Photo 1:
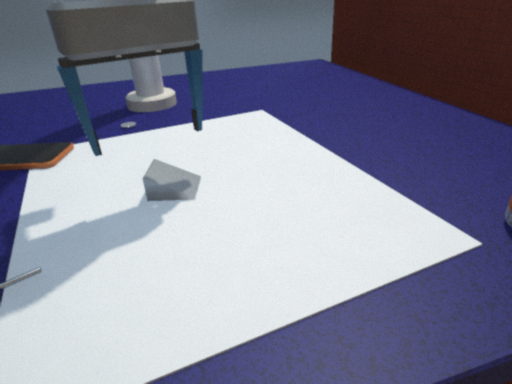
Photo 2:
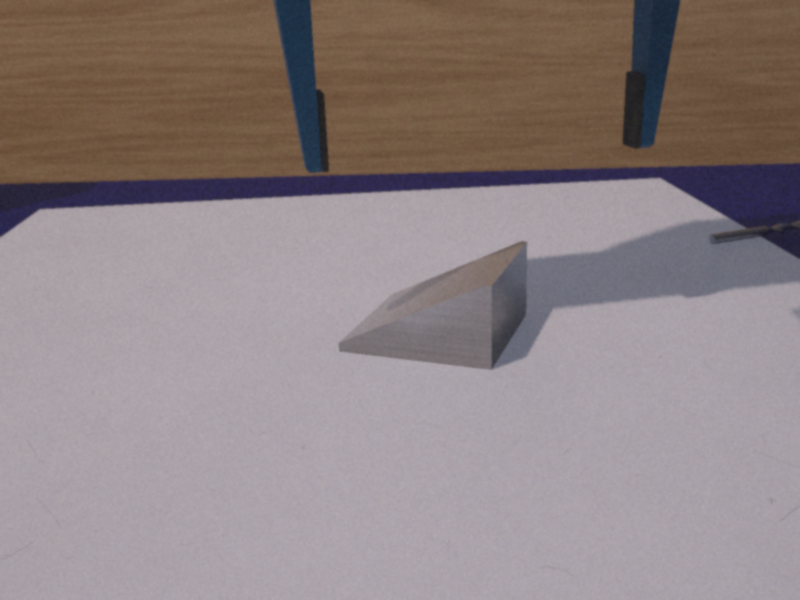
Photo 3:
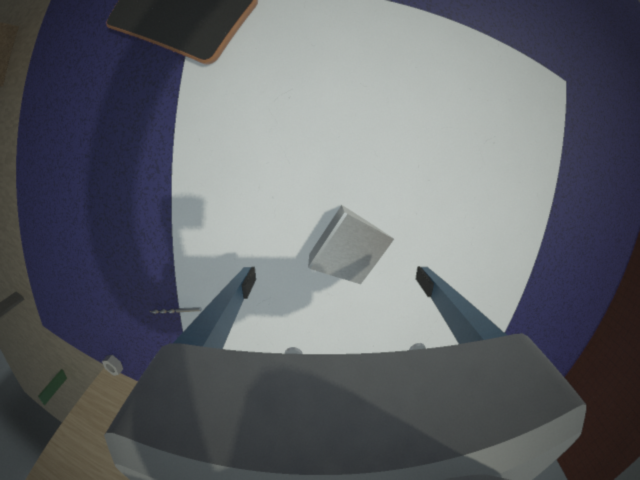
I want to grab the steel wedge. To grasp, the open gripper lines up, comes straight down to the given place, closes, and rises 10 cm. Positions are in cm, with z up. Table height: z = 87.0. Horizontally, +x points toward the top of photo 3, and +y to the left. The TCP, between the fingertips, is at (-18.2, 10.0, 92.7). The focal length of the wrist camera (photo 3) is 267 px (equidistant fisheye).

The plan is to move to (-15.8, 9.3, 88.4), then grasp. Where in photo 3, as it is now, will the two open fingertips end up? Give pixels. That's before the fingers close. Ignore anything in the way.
(277, 215) and (409, 216)

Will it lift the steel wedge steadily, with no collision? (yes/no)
no
